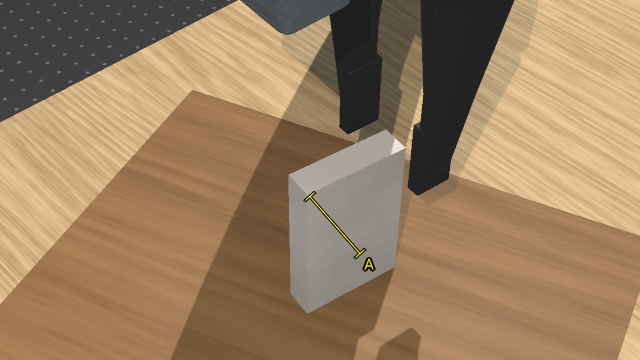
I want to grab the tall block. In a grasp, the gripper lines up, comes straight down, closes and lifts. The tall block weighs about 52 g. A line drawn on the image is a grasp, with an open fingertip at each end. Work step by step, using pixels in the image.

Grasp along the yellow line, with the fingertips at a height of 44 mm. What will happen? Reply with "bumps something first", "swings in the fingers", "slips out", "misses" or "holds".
Open fingertips: (309, 196) and (360, 253)
Way in: clear.
The fingers overlap it by 35 mm from their tips.
Width at the pads: 14 mm
Once gripped, the pads press on it head-on.
Weight: about 52 g
Center of mass: (345, 224), 7 mm horizontally from the middle of where it's gripped
The pads can hold that.
Answer: holds
